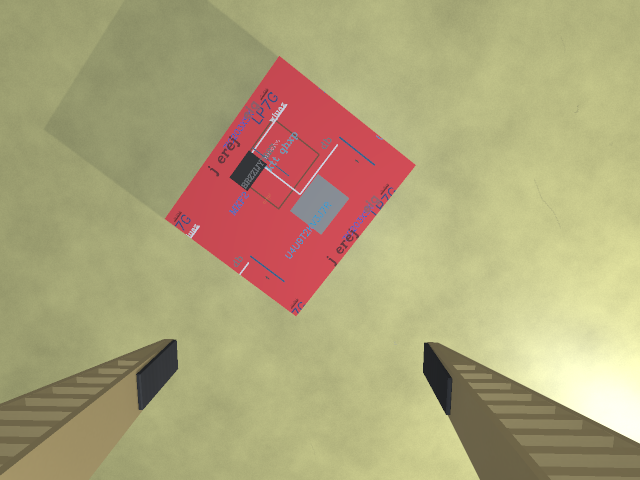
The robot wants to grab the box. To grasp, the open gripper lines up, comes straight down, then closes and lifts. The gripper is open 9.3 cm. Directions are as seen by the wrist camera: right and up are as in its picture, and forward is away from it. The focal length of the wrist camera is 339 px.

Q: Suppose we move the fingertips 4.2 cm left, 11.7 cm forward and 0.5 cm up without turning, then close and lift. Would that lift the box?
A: No.

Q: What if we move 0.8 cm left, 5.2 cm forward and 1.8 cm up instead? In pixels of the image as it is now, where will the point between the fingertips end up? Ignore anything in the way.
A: (290, 288)

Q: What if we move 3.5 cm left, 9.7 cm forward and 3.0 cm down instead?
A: (256, 350)

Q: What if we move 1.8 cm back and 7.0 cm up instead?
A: (296, 159)

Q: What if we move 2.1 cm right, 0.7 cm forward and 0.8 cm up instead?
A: (354, 328)

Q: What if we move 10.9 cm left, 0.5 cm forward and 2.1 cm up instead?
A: (23, 296)

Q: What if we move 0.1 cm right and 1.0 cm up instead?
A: (302, 330)

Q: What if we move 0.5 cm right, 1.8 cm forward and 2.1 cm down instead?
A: (314, 390)

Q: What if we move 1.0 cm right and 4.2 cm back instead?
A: (327, 411)
